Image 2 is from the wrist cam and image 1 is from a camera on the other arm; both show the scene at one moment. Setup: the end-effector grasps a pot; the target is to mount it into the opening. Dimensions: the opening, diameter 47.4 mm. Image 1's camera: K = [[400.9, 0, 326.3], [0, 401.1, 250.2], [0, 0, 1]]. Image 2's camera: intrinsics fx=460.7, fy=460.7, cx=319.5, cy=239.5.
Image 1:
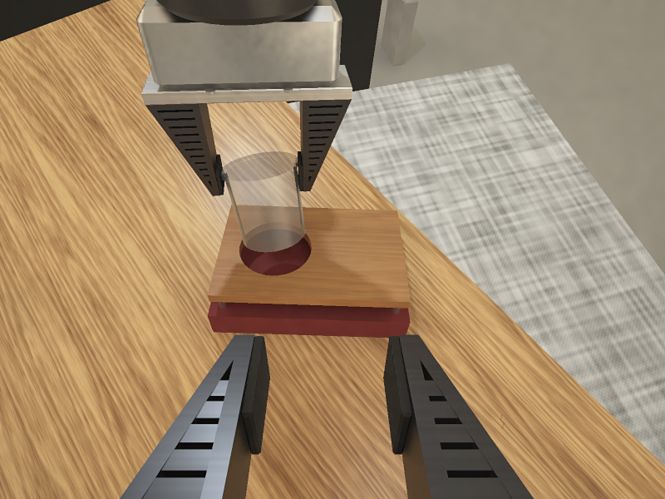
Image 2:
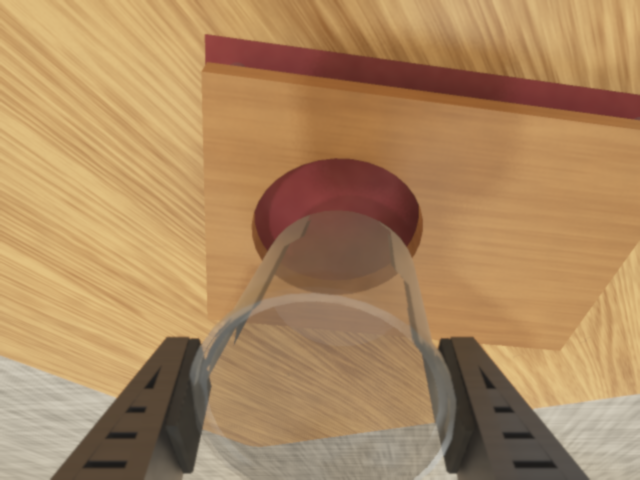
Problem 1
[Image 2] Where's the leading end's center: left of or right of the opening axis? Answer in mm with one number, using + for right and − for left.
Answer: -0.2
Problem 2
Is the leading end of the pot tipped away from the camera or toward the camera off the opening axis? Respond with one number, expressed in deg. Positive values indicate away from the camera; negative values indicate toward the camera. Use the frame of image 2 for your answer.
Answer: 16
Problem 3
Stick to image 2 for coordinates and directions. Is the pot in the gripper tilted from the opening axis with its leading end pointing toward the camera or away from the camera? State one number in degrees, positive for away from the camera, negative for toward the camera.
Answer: 16
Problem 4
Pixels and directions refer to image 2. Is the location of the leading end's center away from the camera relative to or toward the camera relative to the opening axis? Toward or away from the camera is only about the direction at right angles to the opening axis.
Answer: Away
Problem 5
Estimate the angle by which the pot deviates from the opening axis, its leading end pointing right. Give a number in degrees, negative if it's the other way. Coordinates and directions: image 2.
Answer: 5
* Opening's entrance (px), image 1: (275,247)
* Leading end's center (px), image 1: (274,234)
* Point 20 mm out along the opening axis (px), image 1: (273,225)
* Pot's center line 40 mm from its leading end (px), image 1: (261,174)
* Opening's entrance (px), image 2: (337,234)
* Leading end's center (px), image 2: (338,282)
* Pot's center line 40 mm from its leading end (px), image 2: (322,388)
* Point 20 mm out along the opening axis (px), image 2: (339,284)
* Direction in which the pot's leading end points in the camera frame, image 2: [0.11, -0.38, 0.92]
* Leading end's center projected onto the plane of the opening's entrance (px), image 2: (336,244)
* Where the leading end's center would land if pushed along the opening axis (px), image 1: (275,251)
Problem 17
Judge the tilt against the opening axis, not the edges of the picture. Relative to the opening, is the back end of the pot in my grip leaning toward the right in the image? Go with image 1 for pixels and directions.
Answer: No
